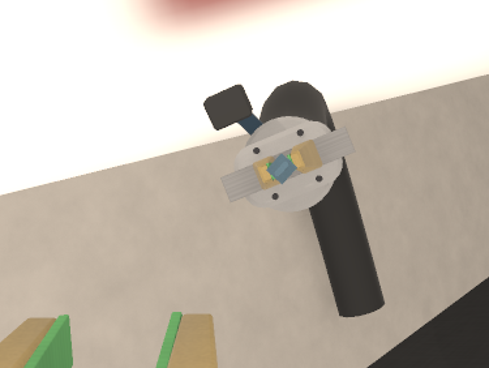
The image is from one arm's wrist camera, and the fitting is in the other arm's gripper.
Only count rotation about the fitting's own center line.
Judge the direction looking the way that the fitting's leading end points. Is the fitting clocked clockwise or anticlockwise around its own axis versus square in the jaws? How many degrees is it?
26 degrees clockwise
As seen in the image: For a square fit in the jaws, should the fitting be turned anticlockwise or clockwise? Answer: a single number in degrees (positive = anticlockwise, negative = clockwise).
-26
